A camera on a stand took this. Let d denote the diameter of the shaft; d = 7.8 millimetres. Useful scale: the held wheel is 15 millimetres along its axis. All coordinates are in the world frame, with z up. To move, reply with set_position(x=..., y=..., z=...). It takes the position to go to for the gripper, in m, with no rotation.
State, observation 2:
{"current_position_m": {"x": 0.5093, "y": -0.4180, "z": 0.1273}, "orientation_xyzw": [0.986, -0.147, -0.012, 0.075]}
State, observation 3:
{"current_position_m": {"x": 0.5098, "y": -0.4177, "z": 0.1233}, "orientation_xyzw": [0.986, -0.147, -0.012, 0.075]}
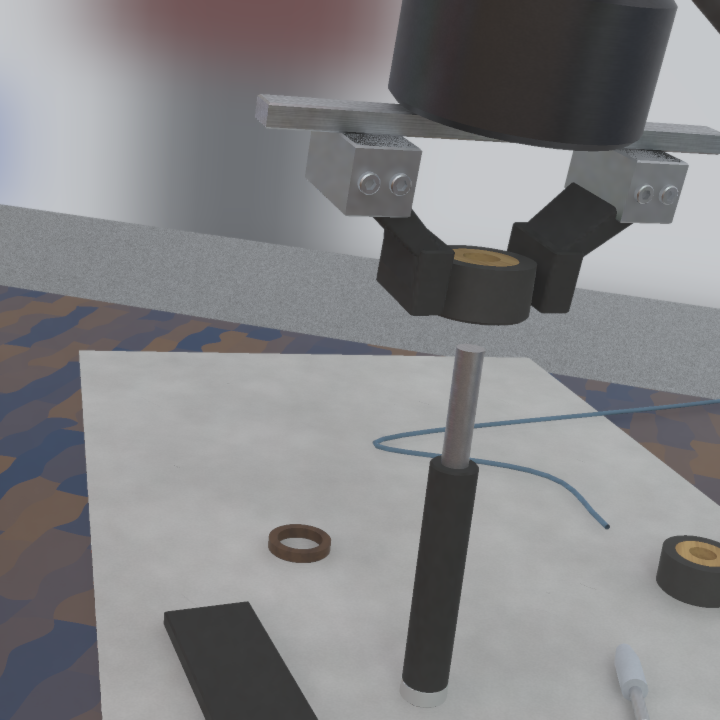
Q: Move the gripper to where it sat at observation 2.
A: set_position(x=0.5093, y=-0.4180, z=0.1273)

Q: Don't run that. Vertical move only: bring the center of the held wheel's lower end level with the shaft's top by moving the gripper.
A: set_position(x=0.5098, y=-0.4177, z=0.1135)
